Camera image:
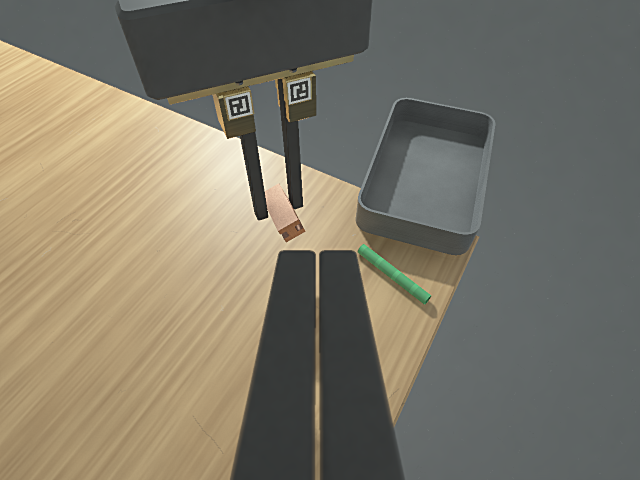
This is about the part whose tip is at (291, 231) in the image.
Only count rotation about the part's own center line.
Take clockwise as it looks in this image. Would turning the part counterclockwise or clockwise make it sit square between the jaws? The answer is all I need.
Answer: Clockwise

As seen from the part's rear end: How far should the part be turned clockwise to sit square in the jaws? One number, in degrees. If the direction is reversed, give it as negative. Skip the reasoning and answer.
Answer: -18.6

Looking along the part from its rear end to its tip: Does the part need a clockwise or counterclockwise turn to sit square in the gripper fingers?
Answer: Counterclockwise

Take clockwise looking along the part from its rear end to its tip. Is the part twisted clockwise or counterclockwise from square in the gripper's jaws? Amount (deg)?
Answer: Clockwise, 18.6°
